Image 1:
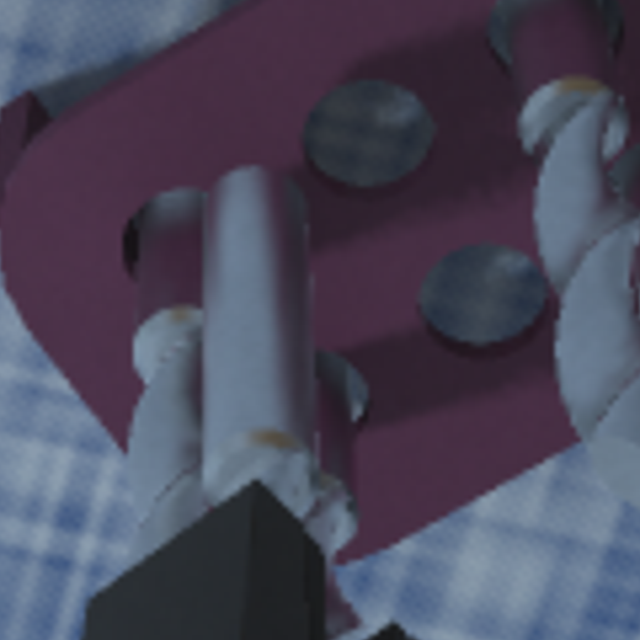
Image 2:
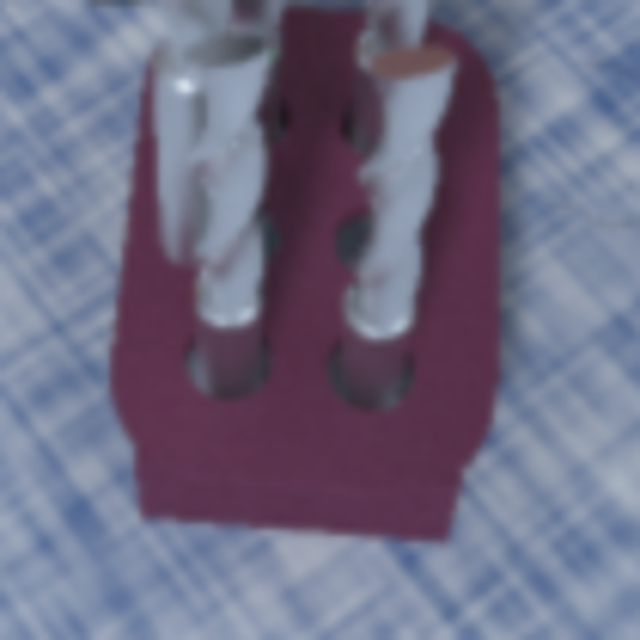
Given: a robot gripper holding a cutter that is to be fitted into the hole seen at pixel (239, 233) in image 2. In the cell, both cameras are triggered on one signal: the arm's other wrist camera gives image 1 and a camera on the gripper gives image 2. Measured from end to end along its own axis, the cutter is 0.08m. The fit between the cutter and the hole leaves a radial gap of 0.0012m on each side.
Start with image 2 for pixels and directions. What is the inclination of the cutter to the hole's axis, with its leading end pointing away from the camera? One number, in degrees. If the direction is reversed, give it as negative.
0
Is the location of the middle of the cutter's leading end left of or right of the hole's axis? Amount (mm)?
Left, 4.9 mm
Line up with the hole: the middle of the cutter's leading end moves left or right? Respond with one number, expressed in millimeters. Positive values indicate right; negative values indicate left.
4.9
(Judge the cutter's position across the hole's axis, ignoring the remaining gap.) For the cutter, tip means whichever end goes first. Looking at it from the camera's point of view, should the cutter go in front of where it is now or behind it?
behind
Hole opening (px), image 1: (368, 141)
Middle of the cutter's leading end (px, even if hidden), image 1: (255, 208)
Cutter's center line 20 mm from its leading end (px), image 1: (258, 352)
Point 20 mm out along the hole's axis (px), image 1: (378, 273)
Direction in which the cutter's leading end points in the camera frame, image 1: [0.01, -0.47, 0.88]
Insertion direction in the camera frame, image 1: [0.02, -0.46, 0.89]
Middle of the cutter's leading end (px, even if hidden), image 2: (195, 241)
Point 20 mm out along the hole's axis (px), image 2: (239, 141)
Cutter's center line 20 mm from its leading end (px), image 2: (193, 145)
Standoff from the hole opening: 10.1 mm
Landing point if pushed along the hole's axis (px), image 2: (196, 284)
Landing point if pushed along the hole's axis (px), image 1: (254, 143)
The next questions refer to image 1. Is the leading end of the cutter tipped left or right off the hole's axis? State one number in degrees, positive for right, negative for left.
0
